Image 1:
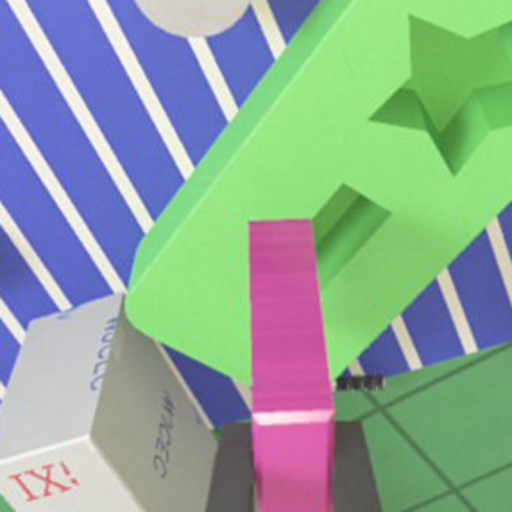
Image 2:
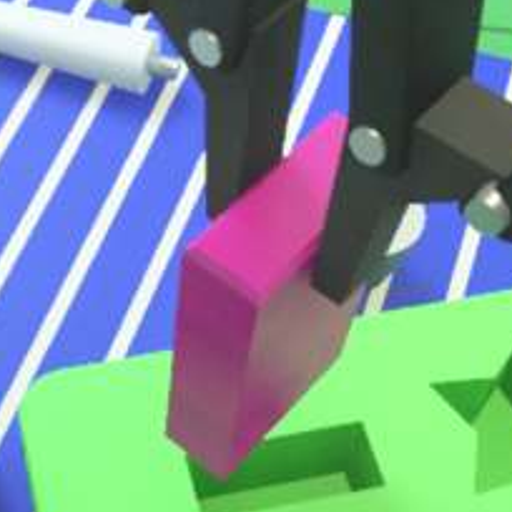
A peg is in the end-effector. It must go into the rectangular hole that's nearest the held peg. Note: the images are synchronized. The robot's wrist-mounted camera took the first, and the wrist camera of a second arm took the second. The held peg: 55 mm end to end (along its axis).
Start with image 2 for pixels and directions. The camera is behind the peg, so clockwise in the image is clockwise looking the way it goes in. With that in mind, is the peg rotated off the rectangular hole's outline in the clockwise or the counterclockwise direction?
It's rotated off in the counterclockwise direction.
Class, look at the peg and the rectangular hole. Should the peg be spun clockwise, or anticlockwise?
clockwise
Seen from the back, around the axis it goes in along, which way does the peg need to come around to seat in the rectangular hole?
Clockwise
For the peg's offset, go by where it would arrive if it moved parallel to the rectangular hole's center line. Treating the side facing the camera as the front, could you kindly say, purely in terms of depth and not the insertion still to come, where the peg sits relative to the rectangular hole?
Behind it
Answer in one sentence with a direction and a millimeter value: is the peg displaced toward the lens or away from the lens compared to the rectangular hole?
It is displaced 5.6 mm away from the lens.
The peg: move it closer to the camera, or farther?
Closer
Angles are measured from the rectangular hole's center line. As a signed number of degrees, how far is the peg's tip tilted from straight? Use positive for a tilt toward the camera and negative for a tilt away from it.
-3°
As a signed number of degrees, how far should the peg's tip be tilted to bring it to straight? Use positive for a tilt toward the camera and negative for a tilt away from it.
+3°
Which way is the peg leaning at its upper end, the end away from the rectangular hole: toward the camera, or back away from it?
Toward the camera
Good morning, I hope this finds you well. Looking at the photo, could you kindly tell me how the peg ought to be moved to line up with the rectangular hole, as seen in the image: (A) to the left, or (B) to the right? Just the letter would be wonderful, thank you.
B
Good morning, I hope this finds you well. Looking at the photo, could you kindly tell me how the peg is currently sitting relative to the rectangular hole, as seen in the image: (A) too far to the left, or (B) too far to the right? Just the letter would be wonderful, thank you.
A
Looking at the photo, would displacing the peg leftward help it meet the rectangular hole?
No
